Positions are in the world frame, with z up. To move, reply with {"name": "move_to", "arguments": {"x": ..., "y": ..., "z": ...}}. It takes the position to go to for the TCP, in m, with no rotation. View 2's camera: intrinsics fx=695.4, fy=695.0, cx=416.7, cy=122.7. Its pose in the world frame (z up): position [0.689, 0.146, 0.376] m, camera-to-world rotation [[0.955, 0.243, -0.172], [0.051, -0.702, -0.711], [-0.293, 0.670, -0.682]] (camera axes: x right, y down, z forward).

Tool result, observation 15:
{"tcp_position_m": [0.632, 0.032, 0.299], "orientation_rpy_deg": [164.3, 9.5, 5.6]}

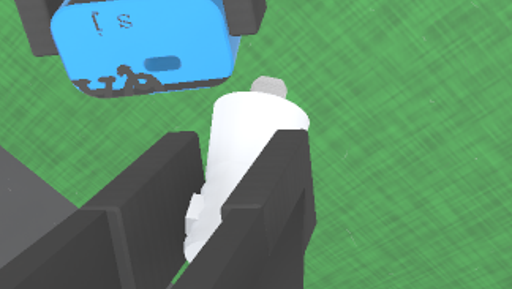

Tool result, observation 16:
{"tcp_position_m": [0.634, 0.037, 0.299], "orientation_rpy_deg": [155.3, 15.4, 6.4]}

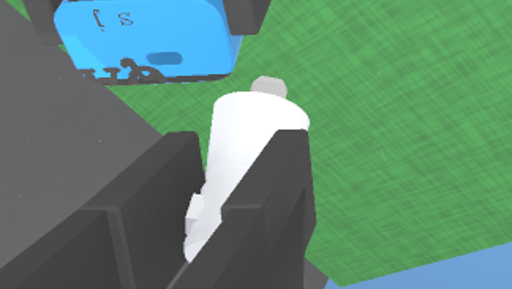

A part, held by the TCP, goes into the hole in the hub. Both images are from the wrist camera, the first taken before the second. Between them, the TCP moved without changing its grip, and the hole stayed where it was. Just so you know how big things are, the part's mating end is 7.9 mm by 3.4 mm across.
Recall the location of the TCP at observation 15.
[0.632, 0.032, 0.299]
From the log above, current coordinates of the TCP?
[0.634, 0.037, 0.299]
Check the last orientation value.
[155.3, 15.4, 6.4]
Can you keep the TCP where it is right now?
{"name": "move_to", "arguments": {"x": 0.634, "y": 0.037, "z": 0.299}}
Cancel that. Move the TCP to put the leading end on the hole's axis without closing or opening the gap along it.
{"name": "move_to", "arguments": {"x": 0.611, "y": 0.040, "z": 0.306}}
